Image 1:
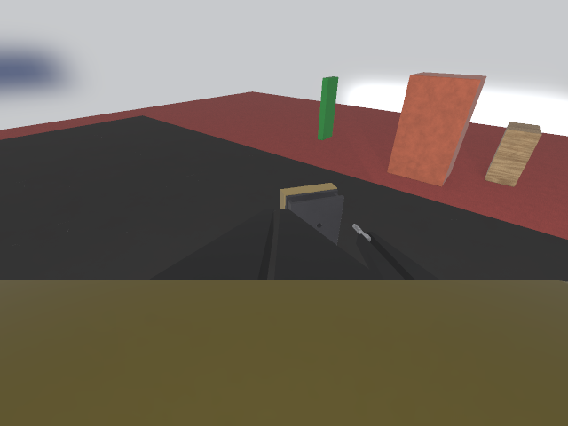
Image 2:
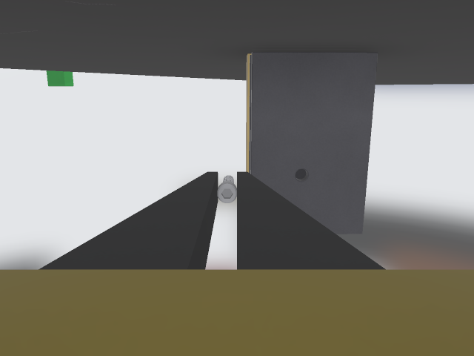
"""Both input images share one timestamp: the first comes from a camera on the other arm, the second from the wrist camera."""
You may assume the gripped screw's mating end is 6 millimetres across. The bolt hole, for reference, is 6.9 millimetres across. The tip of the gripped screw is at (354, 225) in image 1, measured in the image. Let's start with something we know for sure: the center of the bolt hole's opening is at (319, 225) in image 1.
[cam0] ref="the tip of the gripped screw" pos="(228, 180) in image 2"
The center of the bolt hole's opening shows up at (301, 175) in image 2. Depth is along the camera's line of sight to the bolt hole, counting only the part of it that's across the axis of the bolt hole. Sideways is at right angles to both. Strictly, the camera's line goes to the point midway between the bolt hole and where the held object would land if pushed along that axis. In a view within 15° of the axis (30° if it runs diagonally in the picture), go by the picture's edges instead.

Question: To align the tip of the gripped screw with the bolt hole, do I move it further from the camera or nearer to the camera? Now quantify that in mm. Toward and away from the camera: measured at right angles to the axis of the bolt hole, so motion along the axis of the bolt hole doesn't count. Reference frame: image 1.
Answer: Nearer, 25.6 mm

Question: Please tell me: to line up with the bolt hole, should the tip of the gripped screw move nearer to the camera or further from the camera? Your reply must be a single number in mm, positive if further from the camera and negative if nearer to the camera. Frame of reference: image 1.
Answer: -25.6

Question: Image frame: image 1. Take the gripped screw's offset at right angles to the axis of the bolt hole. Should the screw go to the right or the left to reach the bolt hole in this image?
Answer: The left

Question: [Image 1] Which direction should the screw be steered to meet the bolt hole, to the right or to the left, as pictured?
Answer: It should be steered to the left.

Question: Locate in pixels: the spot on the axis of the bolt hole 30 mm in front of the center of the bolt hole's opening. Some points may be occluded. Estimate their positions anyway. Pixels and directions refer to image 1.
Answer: (330, 240)

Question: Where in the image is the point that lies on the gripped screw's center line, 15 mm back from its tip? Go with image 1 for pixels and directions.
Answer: (360, 232)

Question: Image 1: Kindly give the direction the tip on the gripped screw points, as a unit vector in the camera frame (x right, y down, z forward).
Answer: [-0.32, -0.54, 0.78]

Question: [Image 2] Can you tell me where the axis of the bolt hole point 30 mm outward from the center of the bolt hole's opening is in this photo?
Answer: (313, 188)

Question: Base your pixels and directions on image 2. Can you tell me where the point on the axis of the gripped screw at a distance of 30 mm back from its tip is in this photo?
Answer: (227, 193)

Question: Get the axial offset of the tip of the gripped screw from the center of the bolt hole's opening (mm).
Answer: 11.0 mm

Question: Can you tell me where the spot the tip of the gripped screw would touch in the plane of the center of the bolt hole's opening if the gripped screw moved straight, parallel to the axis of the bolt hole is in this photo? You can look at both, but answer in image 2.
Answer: (228, 175)

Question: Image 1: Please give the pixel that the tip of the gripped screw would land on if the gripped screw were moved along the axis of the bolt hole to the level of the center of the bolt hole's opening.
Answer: (349, 220)
